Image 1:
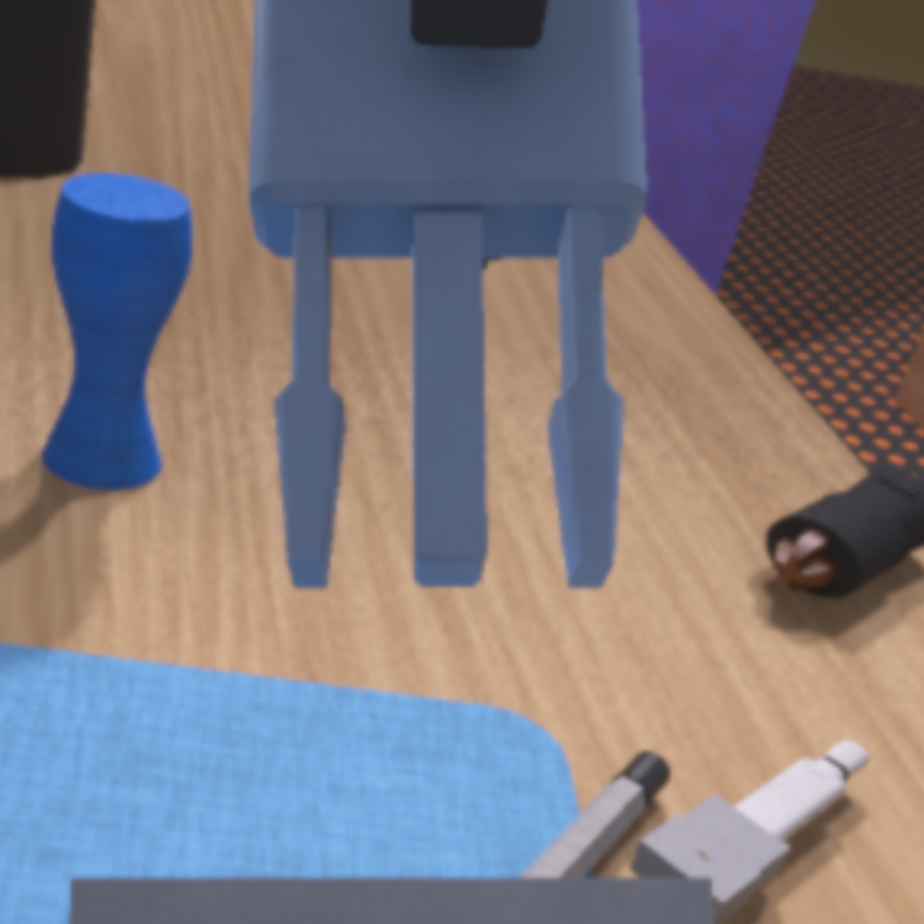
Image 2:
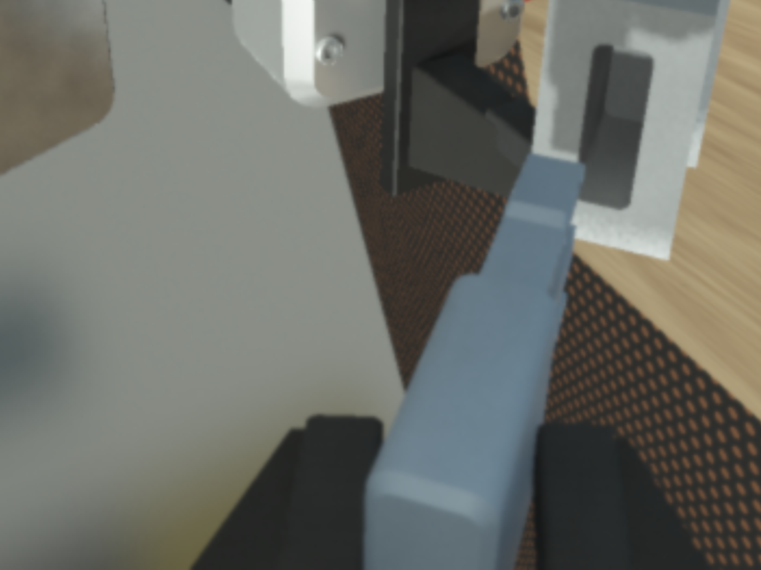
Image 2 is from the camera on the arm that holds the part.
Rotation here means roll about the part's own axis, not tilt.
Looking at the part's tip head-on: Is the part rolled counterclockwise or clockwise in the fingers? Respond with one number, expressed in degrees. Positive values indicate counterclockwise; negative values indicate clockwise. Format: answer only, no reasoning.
+2
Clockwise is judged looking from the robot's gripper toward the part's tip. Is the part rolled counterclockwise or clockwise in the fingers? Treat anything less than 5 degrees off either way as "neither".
neither
